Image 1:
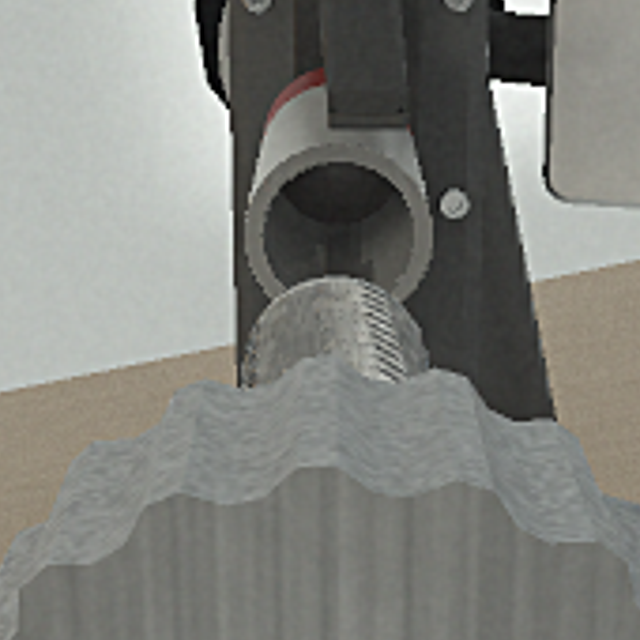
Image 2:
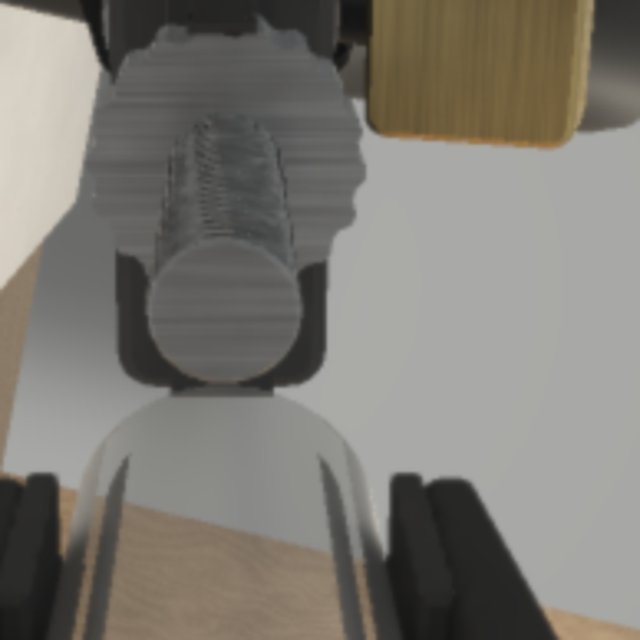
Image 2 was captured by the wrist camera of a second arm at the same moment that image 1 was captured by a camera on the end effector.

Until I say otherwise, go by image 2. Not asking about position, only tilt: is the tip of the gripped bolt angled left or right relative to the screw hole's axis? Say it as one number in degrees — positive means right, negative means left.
0
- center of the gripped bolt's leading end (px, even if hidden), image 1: x=335, y=360
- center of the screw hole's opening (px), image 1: x=338, y=236
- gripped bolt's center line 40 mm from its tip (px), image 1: x=336, y=563
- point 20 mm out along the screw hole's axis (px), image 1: x=339, y=286
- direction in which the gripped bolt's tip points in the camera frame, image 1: [0.00, -0.31, 0.95]
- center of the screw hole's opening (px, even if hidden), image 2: x=224, y=521
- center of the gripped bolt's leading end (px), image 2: x=224, y=313
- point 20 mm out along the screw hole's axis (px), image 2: x=224, y=404
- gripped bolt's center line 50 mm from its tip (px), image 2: x=226, y=179
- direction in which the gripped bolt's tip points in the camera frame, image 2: [0.00, 0.34, -0.94]
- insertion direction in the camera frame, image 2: [0.00, 0.34, -0.94]
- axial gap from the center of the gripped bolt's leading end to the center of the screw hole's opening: 42.7 mm
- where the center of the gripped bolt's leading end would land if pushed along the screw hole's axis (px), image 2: x=224, y=526
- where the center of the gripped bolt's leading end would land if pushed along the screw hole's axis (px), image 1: x=335, y=236
